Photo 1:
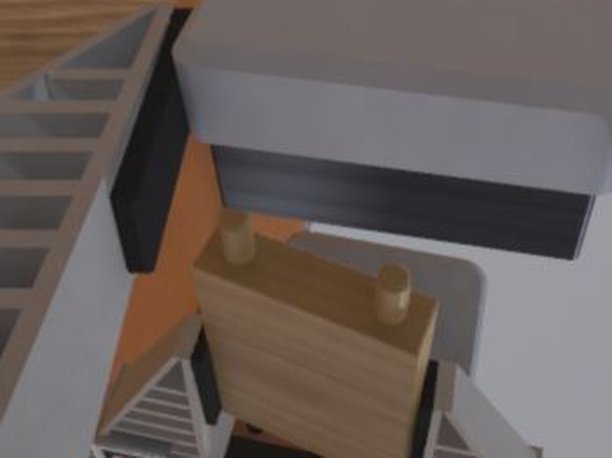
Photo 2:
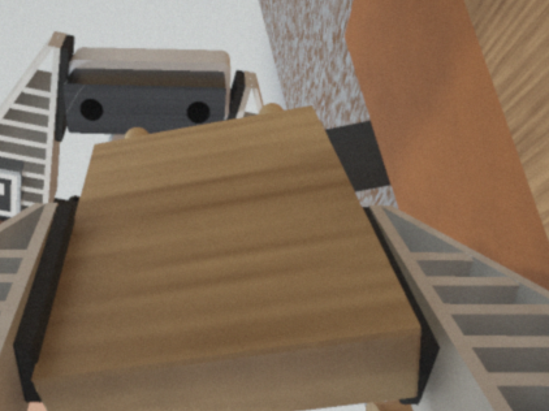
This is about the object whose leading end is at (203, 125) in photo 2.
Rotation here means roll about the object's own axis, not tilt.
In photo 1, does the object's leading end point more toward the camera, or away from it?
Toward
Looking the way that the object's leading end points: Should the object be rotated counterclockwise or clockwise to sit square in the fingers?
Clockwise
